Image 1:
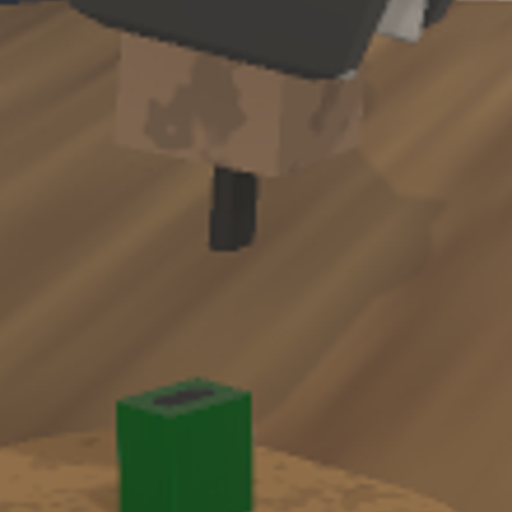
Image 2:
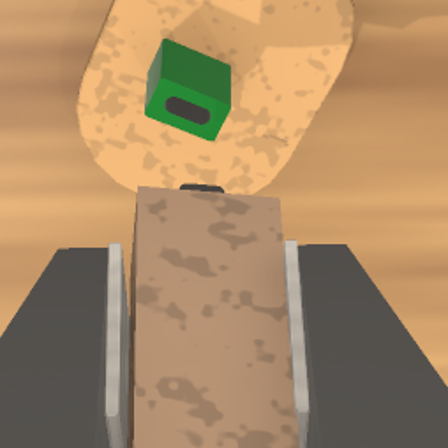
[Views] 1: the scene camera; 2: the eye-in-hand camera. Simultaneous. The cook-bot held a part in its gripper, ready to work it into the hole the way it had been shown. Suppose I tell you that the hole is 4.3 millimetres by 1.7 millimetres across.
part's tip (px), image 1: [231, 245]
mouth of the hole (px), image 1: [183, 397]
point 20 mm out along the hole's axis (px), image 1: [175, 36]
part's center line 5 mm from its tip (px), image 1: [237, 155]
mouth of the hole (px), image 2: [187, 110]
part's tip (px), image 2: [201, 190]
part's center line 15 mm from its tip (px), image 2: [205, 317]
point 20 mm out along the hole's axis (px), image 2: [181, 253]
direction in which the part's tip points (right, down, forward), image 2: [-0.06, -0.81, 0.59]
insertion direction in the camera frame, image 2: [-0.03, -0.75, 0.66]
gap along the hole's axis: 0.83 cm
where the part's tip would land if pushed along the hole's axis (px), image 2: [203, 135]
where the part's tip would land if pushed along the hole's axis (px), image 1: [234, 395]
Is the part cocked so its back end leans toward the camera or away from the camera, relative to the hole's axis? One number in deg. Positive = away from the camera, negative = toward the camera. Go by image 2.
5
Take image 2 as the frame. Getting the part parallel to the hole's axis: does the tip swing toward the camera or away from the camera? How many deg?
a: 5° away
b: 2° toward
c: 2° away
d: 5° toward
a
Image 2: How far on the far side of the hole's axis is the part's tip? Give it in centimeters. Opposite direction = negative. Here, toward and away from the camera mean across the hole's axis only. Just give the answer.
0.24
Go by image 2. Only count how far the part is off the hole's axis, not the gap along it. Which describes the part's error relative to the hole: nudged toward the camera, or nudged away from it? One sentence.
It's nudged away from the camera.
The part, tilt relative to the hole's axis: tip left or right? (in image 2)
left
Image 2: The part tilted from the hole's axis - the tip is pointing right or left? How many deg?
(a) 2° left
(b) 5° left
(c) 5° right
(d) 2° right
a
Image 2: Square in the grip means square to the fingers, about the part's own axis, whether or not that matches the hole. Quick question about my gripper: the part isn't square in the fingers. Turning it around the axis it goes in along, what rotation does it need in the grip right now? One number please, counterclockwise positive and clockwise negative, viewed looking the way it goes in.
7°
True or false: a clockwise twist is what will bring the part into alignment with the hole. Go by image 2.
True
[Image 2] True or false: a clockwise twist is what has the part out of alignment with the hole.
False
